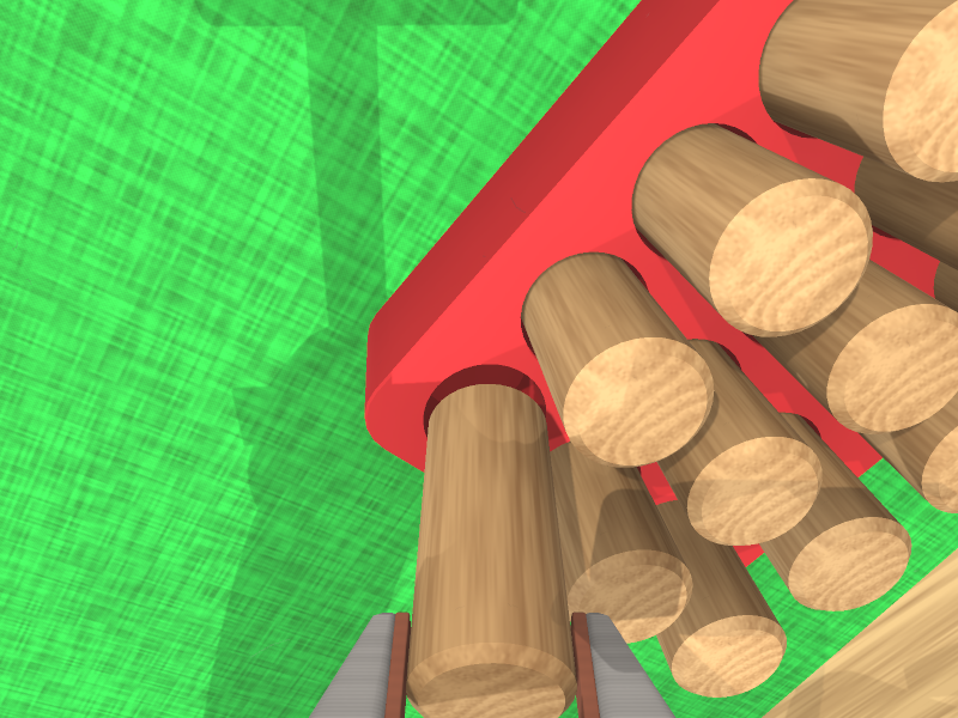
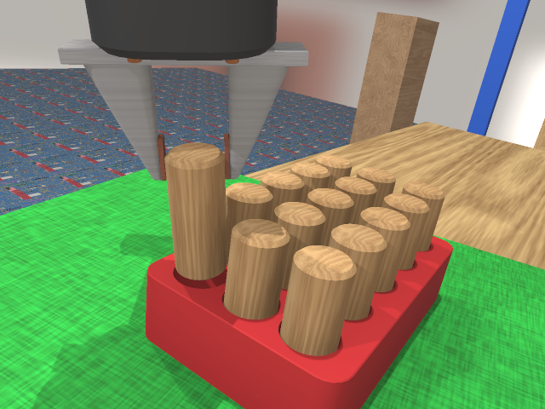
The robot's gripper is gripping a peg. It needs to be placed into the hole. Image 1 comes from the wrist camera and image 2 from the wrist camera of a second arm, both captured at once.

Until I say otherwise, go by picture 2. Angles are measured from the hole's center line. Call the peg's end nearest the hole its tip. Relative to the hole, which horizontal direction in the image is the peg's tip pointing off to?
Right
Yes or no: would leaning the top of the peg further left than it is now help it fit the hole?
no
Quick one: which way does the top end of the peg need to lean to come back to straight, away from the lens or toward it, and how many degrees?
Away from the lens, 7°
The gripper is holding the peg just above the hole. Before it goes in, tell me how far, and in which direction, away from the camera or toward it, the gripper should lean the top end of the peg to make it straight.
7 degrees, away from the camera
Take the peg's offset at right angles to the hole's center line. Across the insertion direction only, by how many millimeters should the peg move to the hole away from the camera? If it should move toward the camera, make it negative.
-0.6 mm
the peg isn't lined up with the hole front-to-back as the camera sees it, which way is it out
back, away from the camera
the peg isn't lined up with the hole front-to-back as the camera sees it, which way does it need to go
forward, toward the camera
